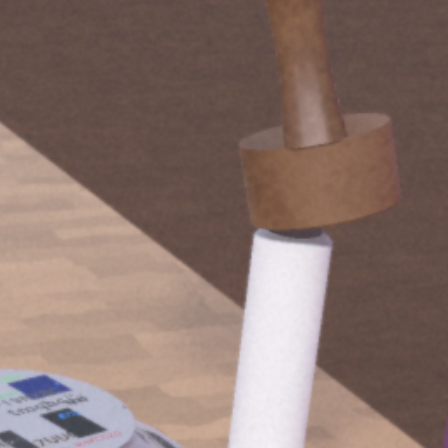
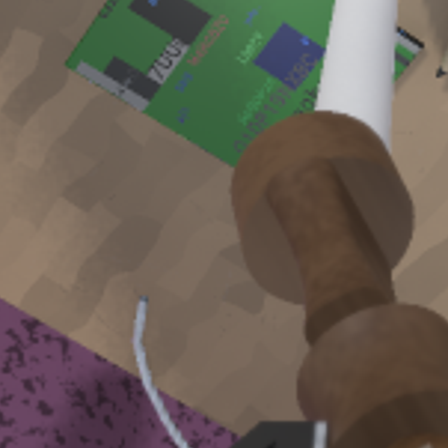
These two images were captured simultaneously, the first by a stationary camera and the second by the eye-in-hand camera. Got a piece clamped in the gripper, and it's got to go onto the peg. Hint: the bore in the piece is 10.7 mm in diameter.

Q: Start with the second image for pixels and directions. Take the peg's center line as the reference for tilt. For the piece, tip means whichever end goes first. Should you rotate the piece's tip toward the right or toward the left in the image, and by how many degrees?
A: Toward the right, 16°

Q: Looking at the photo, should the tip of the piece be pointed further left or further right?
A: It should be pointed further right.

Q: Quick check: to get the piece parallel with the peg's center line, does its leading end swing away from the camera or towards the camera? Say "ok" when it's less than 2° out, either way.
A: Towards

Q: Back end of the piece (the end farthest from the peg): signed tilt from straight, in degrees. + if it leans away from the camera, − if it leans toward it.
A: -3°
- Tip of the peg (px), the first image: (294, 229)
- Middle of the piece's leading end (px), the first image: (325, 211)
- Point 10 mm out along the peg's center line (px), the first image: (304, 153)
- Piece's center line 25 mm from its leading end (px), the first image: (296, 12)
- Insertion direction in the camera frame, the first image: [-0.07, 0.90, 0.44]
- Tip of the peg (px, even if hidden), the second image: (346, 166)
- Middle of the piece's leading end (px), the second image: (312, 181)
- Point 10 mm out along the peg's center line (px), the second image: (340, 217)
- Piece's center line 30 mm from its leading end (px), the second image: (376, 361)
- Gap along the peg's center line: 3.2 mm
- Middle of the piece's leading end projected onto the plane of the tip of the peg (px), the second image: (314, 166)
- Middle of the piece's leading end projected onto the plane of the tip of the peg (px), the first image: (322, 235)

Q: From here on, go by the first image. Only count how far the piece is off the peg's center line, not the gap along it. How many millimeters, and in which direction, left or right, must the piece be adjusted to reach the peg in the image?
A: 3.6 mm, left

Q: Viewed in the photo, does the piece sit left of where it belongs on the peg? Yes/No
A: No

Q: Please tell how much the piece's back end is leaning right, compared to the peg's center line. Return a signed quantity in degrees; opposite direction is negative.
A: -16

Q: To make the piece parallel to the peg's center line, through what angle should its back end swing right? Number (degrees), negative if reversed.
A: 16
